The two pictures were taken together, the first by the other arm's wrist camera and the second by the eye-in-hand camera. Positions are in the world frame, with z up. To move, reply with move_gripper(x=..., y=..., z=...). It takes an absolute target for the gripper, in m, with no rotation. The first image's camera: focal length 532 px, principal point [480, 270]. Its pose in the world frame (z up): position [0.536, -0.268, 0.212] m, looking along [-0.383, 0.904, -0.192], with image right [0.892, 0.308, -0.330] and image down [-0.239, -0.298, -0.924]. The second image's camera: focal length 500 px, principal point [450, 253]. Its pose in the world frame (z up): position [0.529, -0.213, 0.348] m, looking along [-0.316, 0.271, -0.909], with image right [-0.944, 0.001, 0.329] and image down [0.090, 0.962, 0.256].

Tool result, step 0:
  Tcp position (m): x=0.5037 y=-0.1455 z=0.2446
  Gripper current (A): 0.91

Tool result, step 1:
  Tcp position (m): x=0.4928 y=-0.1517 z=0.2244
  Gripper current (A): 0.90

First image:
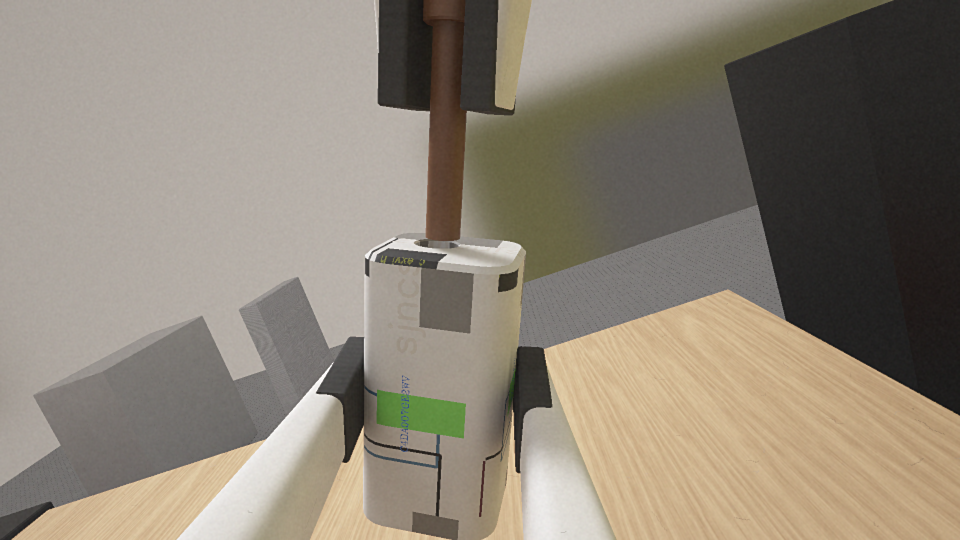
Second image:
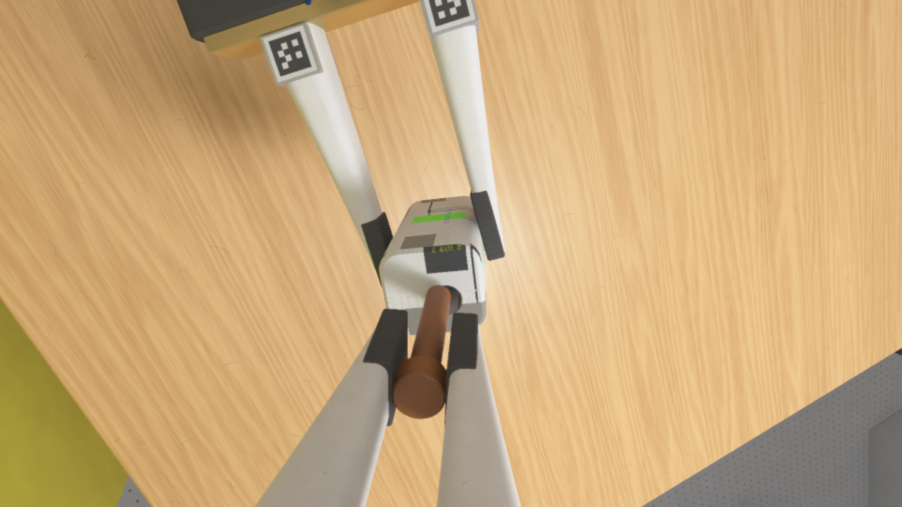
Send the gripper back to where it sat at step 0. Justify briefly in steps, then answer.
Now at x=0.4928 y=-0.1517 z=0.2244
Move by x=0.0109 y=0.0062 z=0.0202
x: 0.4928 + 0.0109 = 0.5037
y: -0.1517 + 0.0062 = -0.1455
z: 0.2244 + 0.0202 = 0.2446
Answer: move_gripper(x=0.5037, y=-0.1455, z=0.2446)
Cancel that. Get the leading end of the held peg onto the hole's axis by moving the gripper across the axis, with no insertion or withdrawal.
move_gripper(x=0.4906, y=-0.1493, z=0.2251)
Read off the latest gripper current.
0.90 A
